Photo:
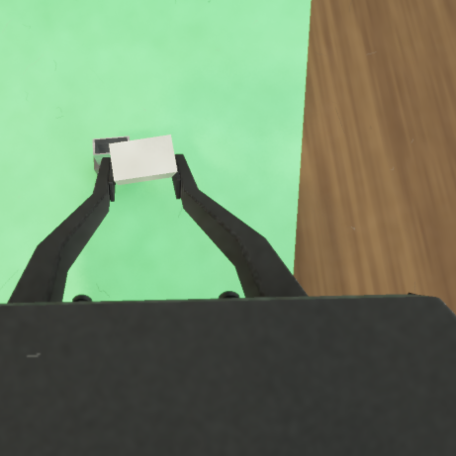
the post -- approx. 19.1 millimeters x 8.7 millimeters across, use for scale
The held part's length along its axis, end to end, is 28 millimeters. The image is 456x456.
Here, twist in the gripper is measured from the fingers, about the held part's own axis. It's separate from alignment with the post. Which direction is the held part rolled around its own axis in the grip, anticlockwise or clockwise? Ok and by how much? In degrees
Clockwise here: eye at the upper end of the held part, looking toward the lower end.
6° anticlockwise
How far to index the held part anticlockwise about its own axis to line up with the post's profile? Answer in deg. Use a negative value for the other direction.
-4
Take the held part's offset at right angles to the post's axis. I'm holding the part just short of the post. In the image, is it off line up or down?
down
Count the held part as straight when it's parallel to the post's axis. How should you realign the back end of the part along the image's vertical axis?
Tilt it up
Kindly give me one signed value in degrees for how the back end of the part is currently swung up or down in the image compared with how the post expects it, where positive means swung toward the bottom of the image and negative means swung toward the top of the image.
+6°
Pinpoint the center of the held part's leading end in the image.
[142, 165]
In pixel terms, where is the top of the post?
[111, 145]
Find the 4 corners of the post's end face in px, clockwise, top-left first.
[92, 138], [129, 135], [130, 152], [93, 155]
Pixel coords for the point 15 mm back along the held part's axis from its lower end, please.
[142, 161]
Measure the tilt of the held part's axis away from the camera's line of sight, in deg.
7
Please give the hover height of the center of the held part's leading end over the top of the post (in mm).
2.4
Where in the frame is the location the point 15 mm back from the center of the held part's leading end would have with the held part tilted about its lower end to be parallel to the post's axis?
[142, 158]
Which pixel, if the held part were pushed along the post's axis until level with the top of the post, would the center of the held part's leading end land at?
[142, 166]
